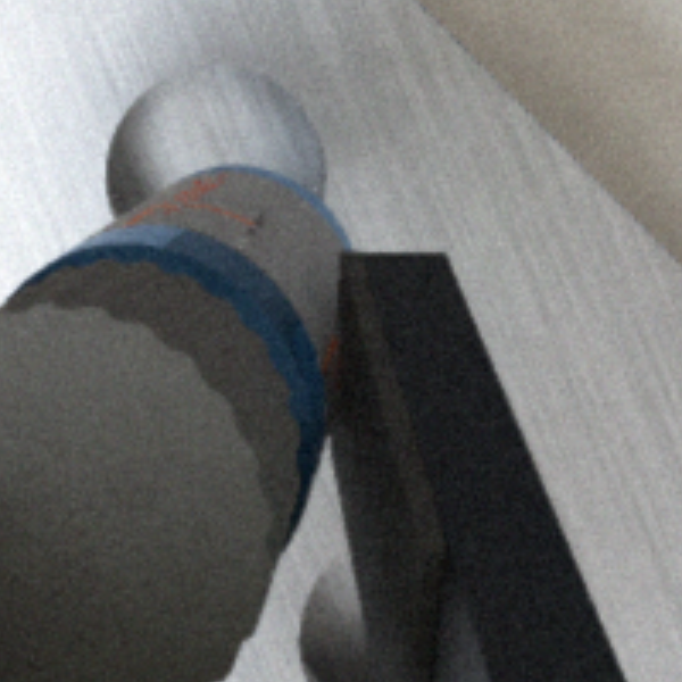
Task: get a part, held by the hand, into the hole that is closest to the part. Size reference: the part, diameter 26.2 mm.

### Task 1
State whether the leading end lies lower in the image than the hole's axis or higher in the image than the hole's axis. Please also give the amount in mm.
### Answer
lower, 3.0 mm
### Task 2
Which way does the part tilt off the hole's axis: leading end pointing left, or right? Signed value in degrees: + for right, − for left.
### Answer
17
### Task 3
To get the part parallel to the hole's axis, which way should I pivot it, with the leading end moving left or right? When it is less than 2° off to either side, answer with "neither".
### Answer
left
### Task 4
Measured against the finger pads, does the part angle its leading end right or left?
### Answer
right
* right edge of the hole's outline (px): (326, 175)
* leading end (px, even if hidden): (243, 283)
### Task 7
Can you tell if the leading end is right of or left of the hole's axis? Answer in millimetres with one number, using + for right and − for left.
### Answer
0.1
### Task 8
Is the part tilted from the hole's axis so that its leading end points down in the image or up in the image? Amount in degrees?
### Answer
down, 4°
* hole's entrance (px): (216, 176)
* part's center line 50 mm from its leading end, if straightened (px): (322, 543)
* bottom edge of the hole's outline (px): (216, 287)
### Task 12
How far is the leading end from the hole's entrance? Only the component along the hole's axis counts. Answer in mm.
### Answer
Unclear from nearly end-on: roughly 33 to 50 mm. A look from the side would help.
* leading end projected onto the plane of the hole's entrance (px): (217, 197)
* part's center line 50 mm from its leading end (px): (99, 473)
